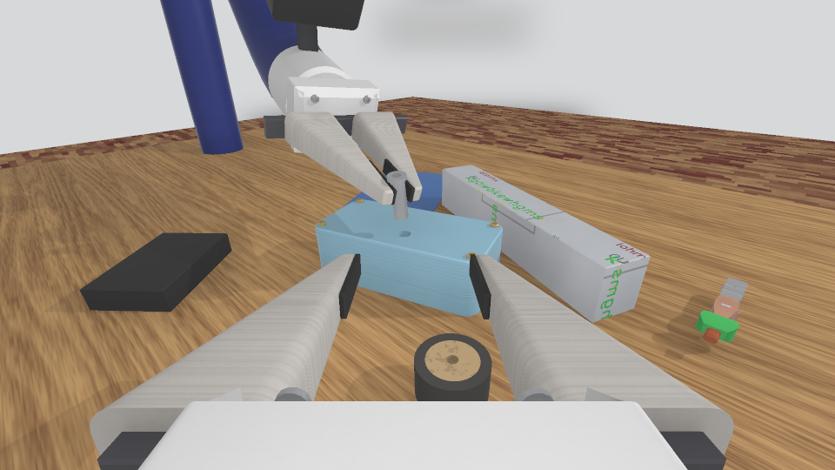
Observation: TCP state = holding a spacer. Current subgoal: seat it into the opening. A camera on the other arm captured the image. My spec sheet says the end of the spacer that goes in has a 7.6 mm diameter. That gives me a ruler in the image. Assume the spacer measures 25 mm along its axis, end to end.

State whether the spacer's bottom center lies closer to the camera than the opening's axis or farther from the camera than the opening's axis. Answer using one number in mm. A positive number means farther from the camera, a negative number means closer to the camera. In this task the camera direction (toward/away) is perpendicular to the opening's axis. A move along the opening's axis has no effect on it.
-2.0
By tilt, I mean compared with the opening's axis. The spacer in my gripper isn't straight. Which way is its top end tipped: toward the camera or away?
Toward the camera.
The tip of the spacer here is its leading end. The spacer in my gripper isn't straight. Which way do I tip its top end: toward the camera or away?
Away from the camera.
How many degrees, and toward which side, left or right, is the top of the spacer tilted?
4 degrees, left
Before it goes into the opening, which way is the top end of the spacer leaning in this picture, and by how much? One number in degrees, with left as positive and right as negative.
4°
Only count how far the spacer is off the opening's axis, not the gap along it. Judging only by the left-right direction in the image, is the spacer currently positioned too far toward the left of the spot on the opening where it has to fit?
Yes
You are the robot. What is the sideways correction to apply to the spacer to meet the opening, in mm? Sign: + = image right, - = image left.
+0.9 mm
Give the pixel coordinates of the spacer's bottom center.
[401, 216]
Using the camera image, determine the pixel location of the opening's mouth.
[403, 233]
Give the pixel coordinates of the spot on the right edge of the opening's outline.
[410, 233]
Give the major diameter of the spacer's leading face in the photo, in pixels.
14 px
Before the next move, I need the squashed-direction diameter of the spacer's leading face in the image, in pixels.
8 px
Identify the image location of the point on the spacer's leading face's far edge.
[401, 212]
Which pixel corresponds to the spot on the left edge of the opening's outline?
[396, 234]
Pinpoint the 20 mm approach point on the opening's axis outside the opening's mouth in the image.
[402, 200]
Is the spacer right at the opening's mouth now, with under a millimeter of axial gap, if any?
No
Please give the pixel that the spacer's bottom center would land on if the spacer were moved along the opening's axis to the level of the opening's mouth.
[402, 235]
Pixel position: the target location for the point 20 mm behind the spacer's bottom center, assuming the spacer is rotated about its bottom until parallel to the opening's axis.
[400, 180]
